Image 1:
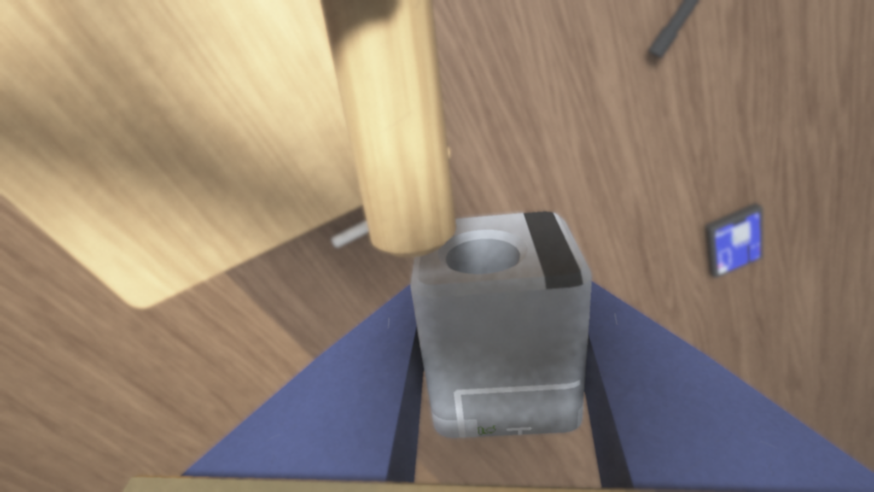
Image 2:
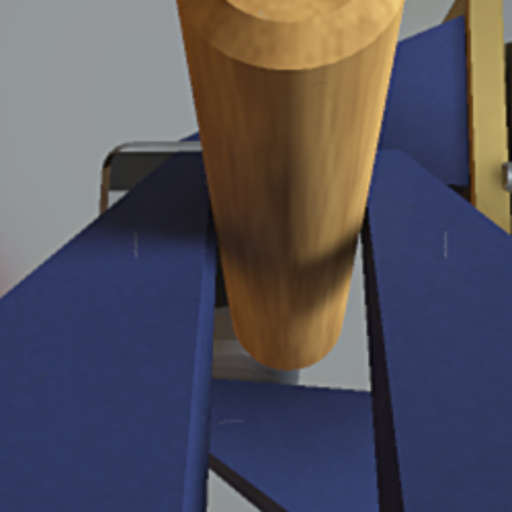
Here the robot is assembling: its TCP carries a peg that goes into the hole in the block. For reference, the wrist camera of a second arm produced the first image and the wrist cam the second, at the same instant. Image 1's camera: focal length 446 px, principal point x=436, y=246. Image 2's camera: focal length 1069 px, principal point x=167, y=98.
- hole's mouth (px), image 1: x=482, y=250
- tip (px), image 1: x=414, y=241
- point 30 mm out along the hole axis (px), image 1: x=469, y=74
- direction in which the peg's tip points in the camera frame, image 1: [0.11, 0.87, 0.48]
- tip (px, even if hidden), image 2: x=287, y=318
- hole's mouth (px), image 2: x=211, y=256
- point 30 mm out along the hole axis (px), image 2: x=191, y=168
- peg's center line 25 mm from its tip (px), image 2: x=287, y=254
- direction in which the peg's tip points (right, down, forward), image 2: [0.10, 0.44, 0.89]
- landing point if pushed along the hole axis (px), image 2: x=287, y=334
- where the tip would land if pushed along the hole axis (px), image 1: x=421, y=284

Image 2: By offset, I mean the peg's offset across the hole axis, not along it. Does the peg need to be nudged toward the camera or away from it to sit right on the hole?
Away from it

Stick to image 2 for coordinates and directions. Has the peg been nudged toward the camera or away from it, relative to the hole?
Toward it

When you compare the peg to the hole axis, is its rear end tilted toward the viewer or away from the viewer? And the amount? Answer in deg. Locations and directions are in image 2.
toward, 0.3°

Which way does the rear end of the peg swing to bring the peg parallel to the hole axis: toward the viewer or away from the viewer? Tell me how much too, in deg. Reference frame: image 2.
away, 0.3°

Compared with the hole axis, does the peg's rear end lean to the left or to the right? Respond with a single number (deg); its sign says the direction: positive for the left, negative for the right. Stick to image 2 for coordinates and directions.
-0.4
